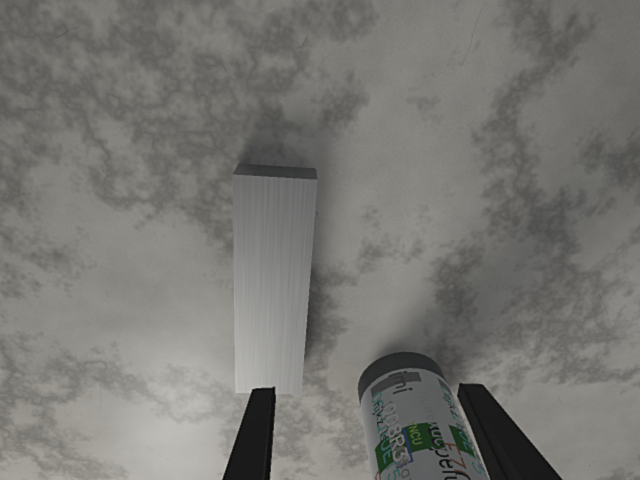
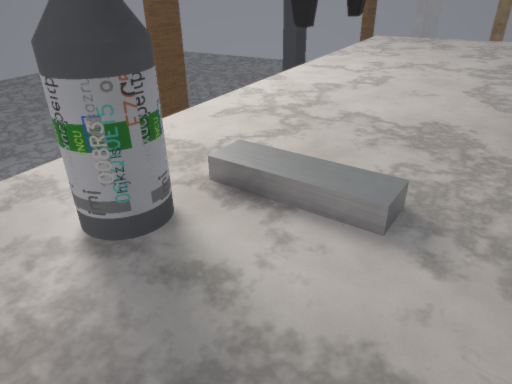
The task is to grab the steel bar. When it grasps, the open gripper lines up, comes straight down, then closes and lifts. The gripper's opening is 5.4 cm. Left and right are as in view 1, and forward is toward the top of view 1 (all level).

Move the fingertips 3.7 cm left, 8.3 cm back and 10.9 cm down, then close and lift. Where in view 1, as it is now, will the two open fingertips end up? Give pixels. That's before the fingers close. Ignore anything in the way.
(231, 360) and (319, 359)

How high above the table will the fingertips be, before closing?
0.5 cm

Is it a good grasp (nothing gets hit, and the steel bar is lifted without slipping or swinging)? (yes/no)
no
